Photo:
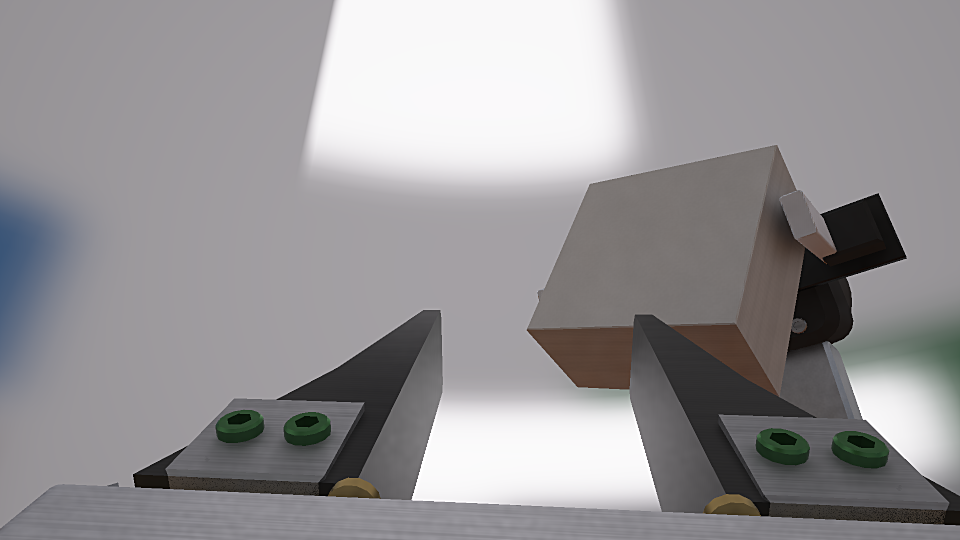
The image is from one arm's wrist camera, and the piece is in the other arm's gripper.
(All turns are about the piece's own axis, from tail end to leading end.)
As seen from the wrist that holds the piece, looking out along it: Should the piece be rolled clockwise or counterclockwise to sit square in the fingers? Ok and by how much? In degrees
clockwise, 18°

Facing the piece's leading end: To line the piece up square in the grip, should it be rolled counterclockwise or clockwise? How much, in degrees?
counterclockwise, 18°

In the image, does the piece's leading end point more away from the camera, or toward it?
toward

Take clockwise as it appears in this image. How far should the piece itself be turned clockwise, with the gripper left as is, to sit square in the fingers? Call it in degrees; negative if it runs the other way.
-18
